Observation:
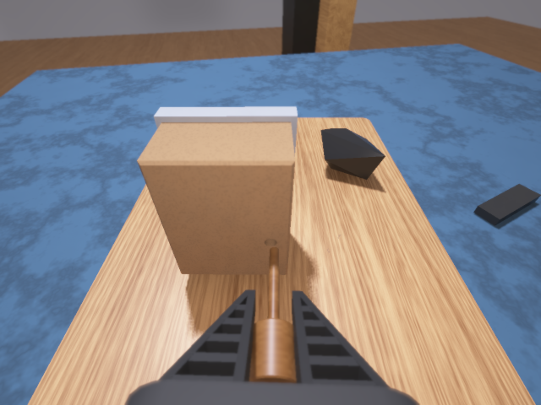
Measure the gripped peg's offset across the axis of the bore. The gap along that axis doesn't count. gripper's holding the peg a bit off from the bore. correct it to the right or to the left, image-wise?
to the left

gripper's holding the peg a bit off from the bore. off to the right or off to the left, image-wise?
to the right

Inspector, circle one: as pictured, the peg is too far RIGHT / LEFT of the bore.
Right
